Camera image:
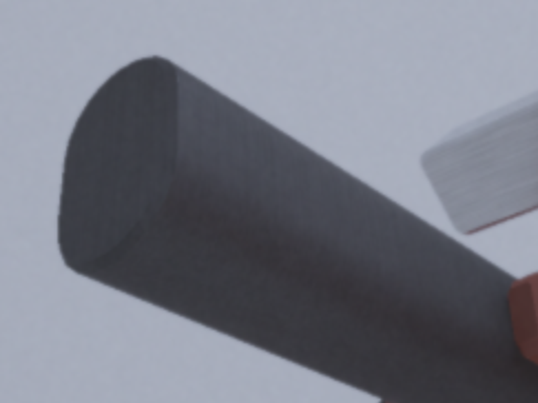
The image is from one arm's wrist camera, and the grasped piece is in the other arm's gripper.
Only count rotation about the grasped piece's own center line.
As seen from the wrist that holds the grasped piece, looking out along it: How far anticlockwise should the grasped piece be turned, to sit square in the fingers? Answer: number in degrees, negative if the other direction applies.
+6
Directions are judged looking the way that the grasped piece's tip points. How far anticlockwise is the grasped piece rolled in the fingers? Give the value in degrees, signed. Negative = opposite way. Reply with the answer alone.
-6
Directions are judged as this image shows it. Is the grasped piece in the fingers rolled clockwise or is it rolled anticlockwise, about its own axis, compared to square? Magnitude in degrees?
6 deg anticlockwise
